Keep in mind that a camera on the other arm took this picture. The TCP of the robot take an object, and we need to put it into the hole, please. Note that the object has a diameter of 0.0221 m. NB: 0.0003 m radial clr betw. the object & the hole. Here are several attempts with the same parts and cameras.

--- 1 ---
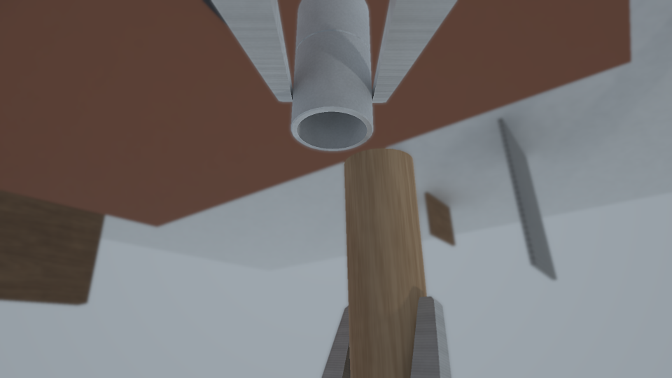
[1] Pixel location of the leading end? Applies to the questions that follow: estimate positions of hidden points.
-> (378, 163)
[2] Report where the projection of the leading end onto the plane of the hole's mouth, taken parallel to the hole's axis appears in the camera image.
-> (377, 136)
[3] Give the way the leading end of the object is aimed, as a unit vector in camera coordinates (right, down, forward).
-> [-0.02, -0.93, 0.37]

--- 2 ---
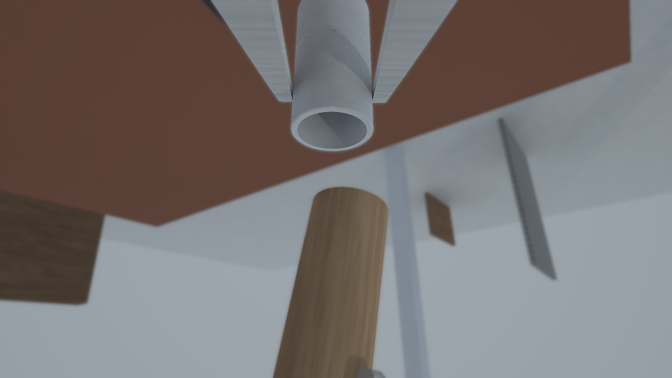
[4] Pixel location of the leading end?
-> (350, 207)
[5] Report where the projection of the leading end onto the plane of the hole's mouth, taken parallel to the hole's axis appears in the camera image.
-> (349, 125)
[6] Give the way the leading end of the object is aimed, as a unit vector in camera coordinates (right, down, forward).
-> [0.16, -0.83, 0.53]

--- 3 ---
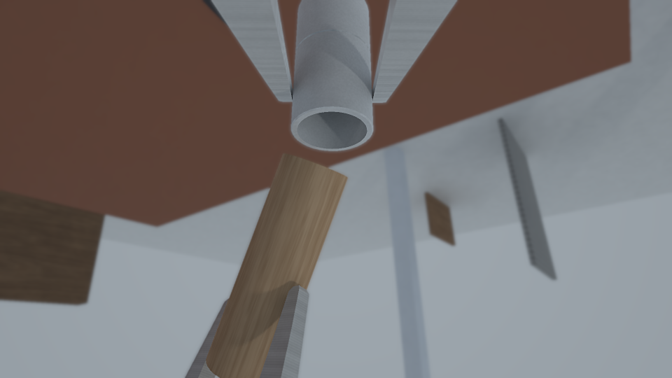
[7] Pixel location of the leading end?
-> (315, 165)
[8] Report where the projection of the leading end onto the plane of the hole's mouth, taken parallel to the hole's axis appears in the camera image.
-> (316, 135)
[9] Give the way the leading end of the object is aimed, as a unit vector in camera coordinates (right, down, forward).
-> [0.35, -0.94, 0.03]

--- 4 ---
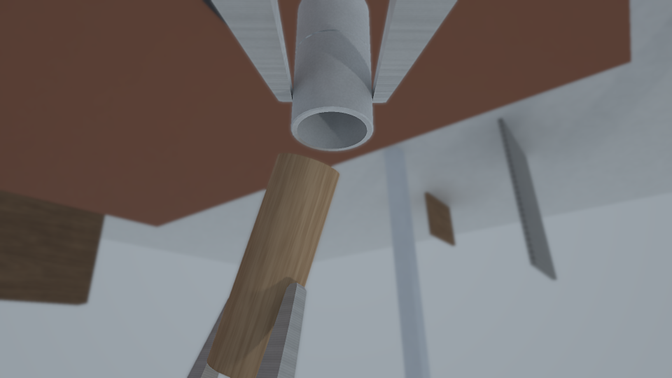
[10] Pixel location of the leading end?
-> (309, 165)
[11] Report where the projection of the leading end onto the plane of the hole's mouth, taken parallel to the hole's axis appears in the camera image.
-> (309, 146)
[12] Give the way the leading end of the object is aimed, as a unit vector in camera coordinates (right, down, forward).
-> [0.29, -0.94, 0.19]

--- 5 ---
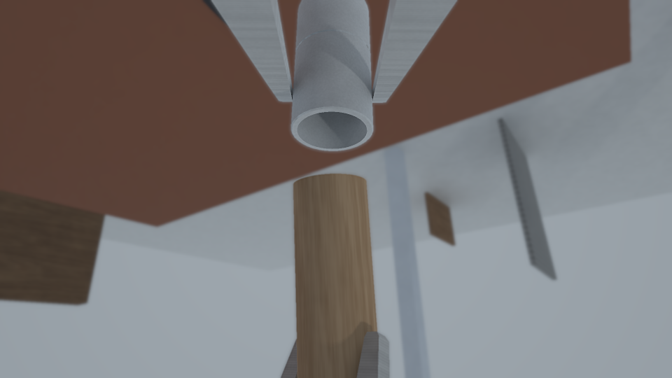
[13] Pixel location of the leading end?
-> (329, 184)
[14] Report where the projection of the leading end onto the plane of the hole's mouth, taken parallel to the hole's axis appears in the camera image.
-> (330, 127)
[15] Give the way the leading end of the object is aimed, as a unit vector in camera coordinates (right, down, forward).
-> [-0.05, -0.97, 0.25]

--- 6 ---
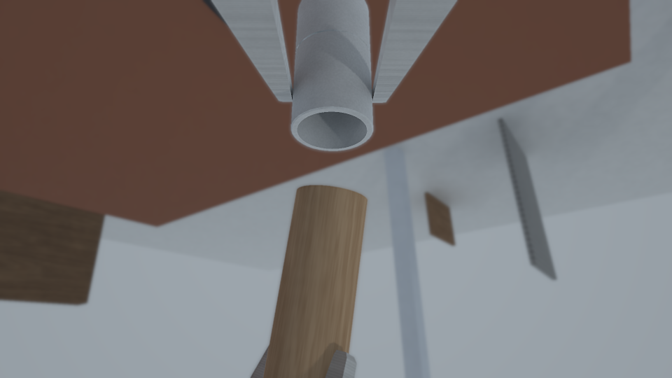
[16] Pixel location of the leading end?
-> (331, 196)
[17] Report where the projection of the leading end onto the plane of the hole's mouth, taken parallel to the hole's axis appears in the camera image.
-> (332, 134)
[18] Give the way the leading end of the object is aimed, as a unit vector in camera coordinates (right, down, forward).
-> [0.14, -0.95, 0.28]

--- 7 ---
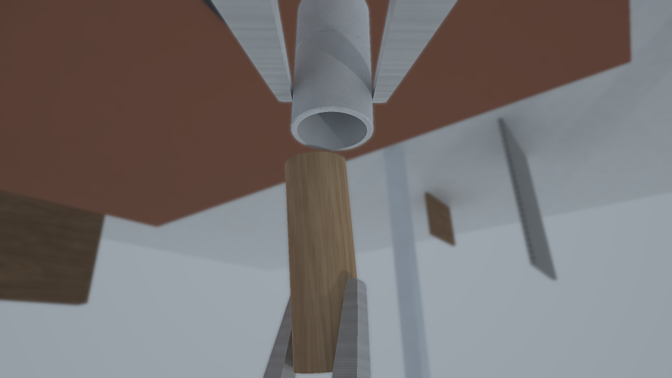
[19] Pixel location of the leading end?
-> (315, 164)
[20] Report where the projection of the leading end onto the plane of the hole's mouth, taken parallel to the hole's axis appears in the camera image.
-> (315, 156)
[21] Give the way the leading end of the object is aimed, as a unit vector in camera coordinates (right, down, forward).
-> [-0.08, -0.94, 0.33]

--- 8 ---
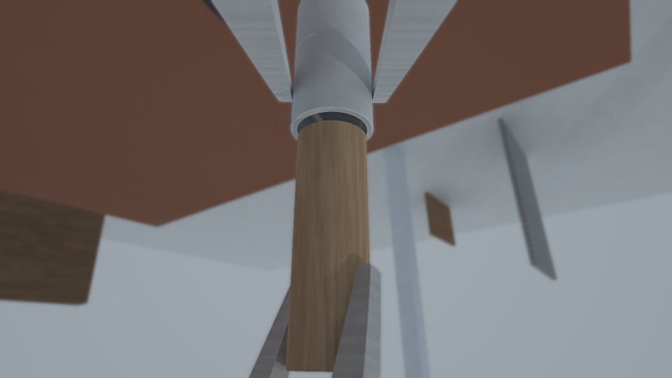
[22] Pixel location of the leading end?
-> (332, 139)
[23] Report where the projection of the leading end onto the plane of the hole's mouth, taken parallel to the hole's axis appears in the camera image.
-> (332, 131)
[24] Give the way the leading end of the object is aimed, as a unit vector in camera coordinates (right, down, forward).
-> [0.01, -0.92, 0.40]
